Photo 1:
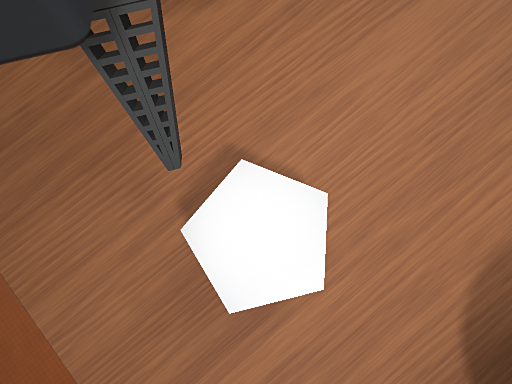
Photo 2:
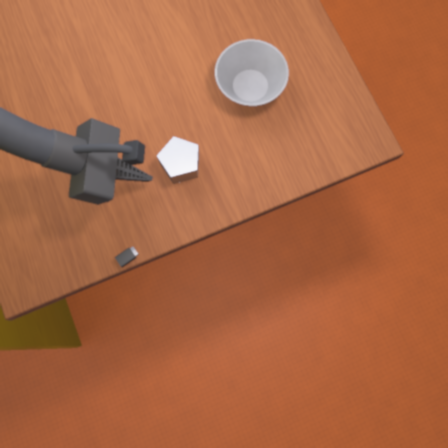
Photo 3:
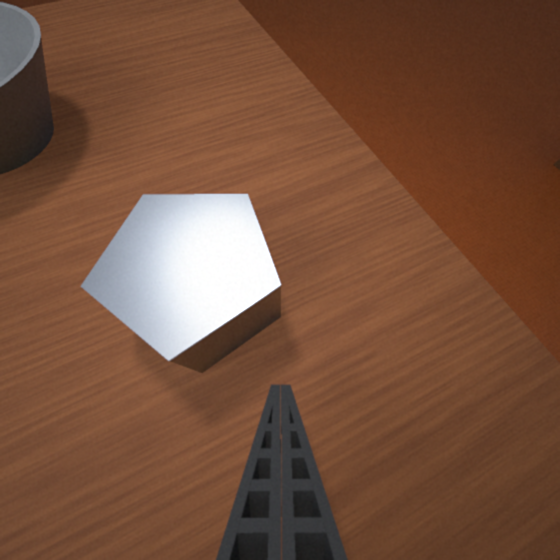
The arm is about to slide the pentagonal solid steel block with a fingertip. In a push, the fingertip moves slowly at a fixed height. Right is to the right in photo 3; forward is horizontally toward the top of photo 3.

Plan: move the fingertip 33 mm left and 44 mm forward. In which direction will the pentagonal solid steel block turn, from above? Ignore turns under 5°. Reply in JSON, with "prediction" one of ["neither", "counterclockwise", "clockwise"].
{"prediction": "neither"}

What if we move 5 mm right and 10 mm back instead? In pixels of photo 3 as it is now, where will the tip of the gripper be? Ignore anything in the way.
(294, 428)

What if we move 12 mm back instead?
(280, 433)
